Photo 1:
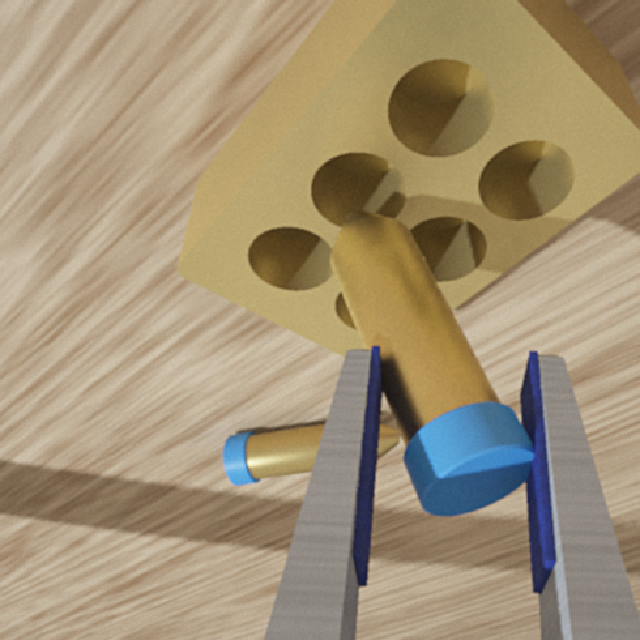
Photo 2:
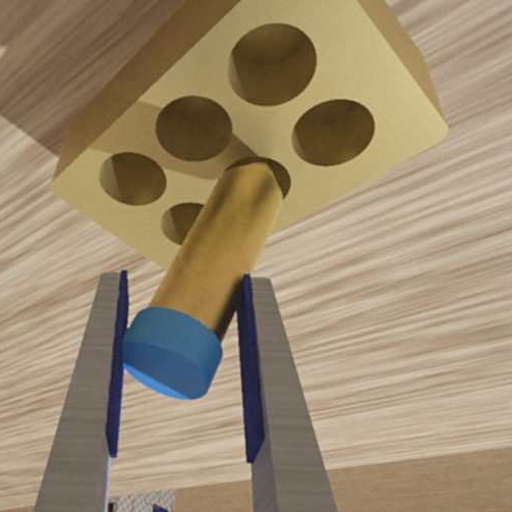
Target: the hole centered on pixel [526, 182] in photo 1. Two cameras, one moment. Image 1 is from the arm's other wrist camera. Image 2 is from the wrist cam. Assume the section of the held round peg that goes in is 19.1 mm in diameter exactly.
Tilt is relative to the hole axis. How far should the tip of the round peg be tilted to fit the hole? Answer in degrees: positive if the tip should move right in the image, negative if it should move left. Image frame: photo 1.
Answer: +17.6°
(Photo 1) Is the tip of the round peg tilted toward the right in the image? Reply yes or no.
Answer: no
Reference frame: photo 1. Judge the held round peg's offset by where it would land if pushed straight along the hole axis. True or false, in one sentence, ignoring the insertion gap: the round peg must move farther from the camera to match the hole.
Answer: False, it must not move farther from the camera.
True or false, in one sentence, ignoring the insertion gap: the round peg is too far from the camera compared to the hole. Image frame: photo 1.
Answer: True, it is too far from the camera.
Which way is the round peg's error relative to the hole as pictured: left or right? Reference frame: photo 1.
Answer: Left
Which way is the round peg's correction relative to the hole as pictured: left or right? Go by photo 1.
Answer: Right
